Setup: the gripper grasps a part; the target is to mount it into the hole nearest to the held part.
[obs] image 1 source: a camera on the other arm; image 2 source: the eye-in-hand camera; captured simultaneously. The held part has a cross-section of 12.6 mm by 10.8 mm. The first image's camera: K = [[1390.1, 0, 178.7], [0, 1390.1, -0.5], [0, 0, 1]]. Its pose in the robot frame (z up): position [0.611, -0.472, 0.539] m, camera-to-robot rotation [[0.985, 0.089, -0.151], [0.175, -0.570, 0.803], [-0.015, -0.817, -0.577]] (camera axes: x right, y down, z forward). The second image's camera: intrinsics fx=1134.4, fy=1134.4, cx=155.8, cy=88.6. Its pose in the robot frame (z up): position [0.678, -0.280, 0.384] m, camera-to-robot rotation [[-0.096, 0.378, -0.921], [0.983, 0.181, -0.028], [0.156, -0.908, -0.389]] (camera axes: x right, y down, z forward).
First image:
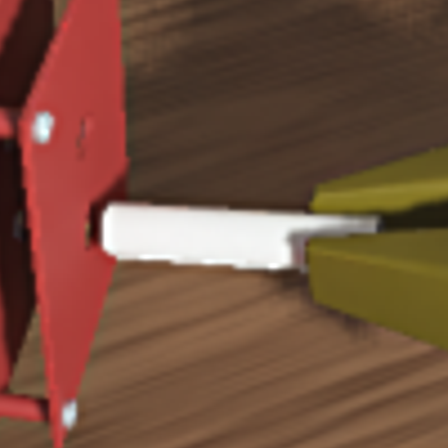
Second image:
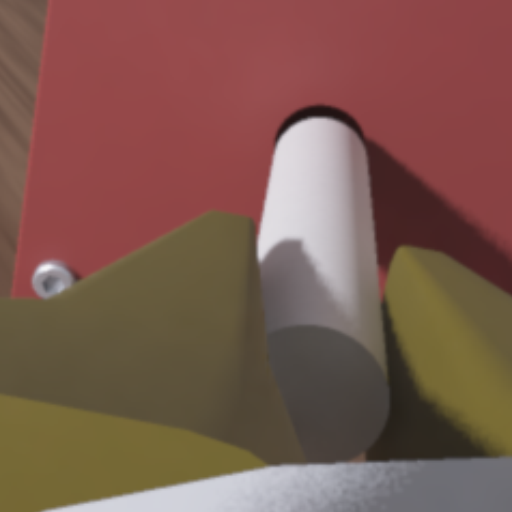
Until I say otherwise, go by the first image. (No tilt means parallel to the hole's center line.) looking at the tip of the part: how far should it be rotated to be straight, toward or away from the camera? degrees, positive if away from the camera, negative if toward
-9.6°
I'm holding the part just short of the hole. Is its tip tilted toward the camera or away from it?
Away from the camera.
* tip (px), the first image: [111, 228]
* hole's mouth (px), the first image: [91, 225]
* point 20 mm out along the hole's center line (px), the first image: [182, 236]
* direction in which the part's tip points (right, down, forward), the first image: [-0.95, -0.01, 0.30]
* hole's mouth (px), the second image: [319, 146]
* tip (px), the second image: [320, 162]
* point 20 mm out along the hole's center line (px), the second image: [326, 227]
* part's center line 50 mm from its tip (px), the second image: [311, 348]
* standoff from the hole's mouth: 4.4 mm
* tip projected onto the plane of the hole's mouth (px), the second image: [318, 146]
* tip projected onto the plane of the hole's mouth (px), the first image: [91, 225]
